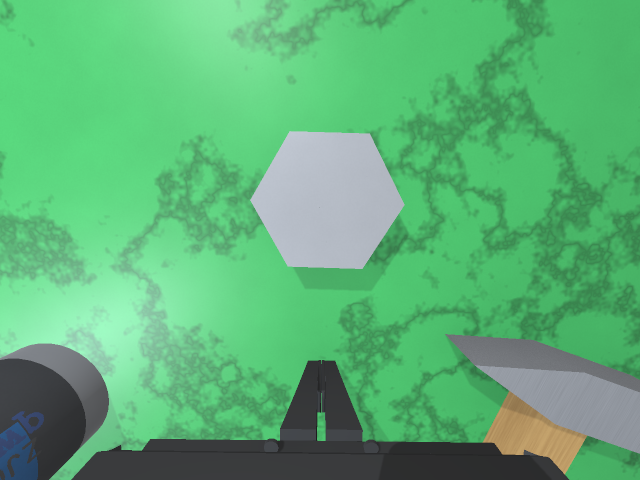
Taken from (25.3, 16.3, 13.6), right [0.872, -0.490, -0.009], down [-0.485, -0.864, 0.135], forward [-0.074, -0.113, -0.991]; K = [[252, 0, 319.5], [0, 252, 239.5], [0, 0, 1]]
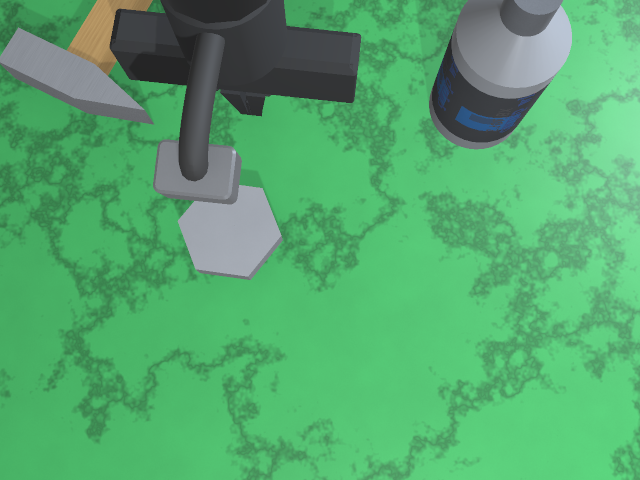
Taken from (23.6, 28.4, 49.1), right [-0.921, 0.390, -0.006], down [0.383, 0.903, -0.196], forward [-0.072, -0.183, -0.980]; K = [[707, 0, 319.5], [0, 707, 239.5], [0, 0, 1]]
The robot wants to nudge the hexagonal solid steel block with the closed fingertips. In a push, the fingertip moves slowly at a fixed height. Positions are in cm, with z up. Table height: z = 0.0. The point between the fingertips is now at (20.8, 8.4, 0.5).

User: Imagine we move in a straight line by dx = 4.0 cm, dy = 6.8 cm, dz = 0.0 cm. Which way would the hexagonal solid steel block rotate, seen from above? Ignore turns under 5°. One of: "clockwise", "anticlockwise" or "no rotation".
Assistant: no rotation
